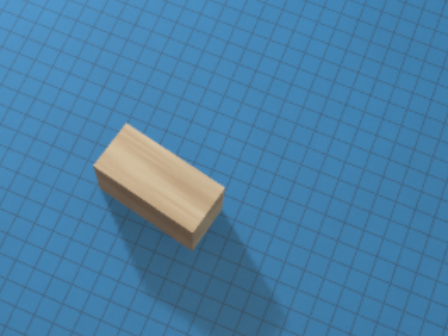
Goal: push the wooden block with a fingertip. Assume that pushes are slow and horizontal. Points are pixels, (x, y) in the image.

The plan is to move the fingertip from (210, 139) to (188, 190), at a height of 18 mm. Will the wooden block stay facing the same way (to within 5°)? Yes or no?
No
